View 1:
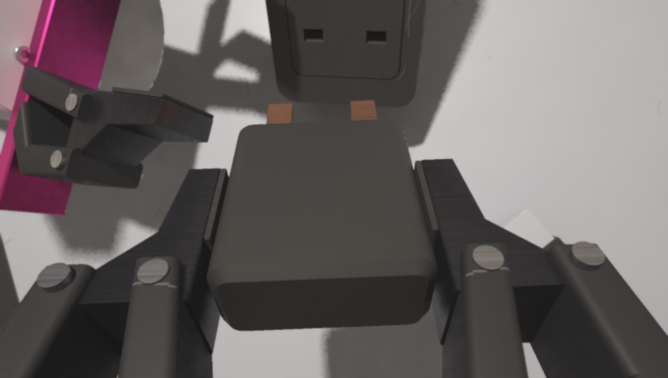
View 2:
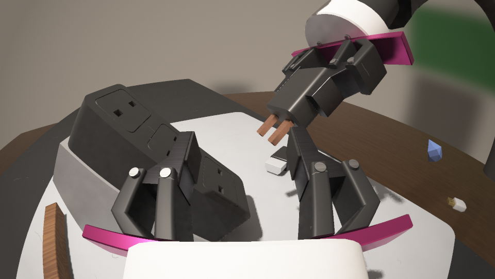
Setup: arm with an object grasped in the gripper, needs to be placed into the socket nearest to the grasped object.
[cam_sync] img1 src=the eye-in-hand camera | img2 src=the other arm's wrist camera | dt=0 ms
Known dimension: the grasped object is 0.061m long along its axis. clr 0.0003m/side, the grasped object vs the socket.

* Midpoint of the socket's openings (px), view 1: (344, 36)
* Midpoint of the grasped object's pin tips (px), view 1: (321, 107)
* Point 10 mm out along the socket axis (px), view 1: (340, 49)
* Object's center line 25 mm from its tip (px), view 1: (322, 167)
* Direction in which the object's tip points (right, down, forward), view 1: [-0.03, -0.69, 0.73]
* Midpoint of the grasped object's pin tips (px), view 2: (264, 138)
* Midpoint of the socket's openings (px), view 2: (220, 180)
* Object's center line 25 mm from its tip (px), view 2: (288, 111)
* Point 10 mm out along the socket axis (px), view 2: (229, 171)
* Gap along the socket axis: 45.1 mm
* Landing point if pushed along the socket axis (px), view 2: (220, 180)
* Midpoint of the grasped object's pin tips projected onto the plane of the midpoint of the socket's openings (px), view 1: (344, 37)

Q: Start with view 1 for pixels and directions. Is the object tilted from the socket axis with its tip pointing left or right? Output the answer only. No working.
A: Left

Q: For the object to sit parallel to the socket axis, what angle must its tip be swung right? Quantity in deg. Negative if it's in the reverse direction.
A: 10

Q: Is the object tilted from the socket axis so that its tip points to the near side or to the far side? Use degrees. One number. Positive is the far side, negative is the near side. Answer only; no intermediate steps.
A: 3

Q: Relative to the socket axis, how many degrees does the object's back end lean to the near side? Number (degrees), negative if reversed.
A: 3

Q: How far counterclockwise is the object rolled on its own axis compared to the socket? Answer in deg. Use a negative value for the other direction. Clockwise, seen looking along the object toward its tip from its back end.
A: 0

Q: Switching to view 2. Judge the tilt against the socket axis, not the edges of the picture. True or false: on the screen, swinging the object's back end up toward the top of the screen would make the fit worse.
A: True

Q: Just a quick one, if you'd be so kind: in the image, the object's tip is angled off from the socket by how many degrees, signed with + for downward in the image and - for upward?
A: +4°

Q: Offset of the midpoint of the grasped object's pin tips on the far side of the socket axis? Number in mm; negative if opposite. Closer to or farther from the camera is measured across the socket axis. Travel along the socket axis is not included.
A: 0.1
